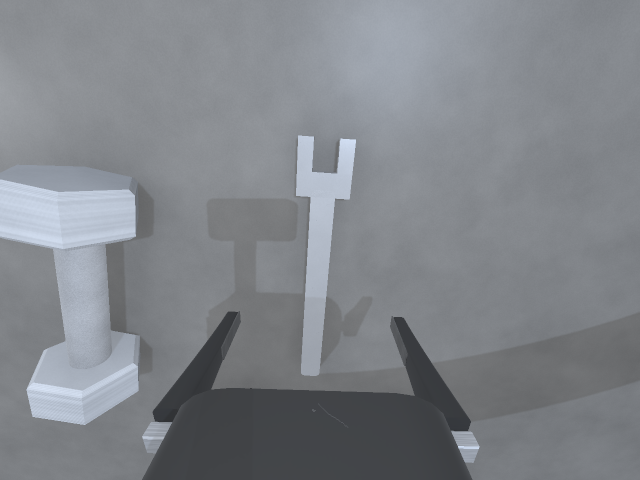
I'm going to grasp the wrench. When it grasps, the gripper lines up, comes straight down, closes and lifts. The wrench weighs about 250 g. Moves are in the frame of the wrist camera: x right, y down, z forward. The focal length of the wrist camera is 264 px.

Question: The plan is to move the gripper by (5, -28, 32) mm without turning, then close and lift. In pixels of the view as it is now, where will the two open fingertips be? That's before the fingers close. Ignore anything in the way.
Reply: (260, 264) and (385, 269)

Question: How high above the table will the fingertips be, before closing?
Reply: 6 mm

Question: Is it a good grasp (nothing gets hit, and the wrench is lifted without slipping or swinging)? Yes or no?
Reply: Yes

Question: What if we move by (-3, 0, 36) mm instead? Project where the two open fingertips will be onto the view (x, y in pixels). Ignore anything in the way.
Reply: (251, 302) and (373, 306)

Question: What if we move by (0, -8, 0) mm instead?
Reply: (240, 303) and (390, 308)

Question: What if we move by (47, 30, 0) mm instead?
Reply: (318, 366) and (468, 370)

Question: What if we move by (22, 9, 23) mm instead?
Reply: (282, 320) and (413, 324)

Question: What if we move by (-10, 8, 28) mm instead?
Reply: (238, 316) and (365, 320)
